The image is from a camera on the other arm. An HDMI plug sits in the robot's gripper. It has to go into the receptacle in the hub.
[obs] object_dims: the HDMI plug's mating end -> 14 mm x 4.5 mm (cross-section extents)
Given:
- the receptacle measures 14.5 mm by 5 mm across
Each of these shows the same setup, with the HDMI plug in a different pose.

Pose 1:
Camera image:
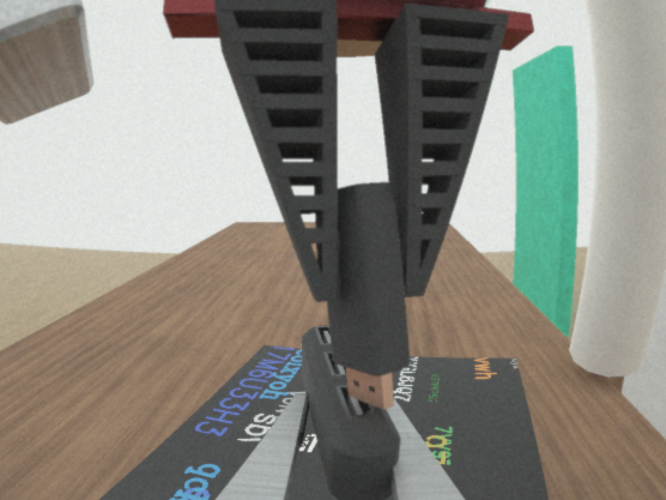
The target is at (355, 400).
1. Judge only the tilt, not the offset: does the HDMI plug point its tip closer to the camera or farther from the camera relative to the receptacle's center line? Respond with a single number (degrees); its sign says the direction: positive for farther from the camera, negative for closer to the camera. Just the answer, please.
-8.5
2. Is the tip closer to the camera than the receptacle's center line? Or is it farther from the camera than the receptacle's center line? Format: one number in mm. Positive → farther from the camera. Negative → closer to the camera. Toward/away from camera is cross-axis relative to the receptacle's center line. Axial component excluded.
-3.9
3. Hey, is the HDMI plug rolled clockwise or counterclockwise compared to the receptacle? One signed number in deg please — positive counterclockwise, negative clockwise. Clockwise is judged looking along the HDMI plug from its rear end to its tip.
23.1
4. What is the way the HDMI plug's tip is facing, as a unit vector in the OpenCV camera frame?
[0.10, 0.99, -0.14]

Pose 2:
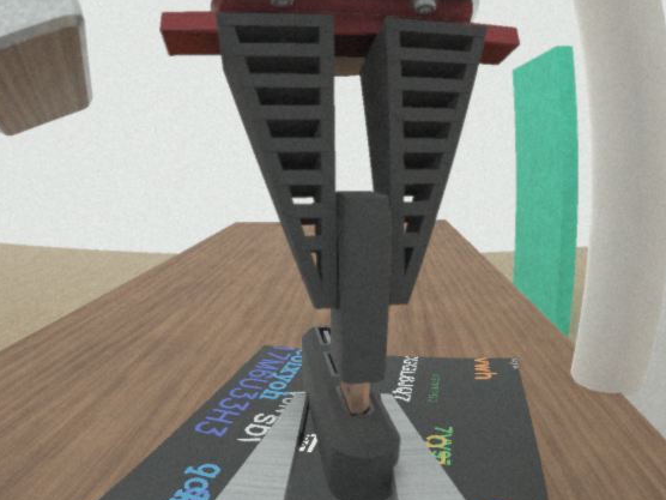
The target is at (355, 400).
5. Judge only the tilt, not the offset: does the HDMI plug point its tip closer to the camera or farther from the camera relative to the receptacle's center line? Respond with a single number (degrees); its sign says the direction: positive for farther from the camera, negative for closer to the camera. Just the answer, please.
-0.2
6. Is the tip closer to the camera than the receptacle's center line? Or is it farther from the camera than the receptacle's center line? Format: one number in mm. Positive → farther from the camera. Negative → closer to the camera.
0.2
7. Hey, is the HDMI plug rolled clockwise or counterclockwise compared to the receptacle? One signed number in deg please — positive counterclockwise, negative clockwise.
0.0
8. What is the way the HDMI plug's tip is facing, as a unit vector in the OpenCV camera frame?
[0.00, 1.00, 0.02]

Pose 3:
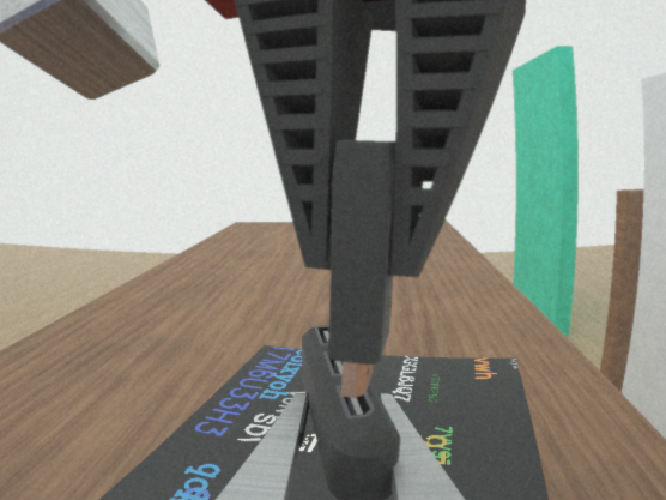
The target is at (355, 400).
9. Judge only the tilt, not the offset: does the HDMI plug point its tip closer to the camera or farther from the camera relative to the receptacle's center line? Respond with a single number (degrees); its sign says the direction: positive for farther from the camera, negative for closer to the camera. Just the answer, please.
1.8
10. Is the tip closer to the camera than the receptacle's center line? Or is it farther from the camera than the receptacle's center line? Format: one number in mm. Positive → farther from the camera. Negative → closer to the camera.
-12.5
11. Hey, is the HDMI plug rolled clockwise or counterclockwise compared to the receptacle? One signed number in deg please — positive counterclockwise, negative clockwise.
-21.8
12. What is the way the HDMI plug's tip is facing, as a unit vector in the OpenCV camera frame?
[-0.01, 1.00, 0.06]
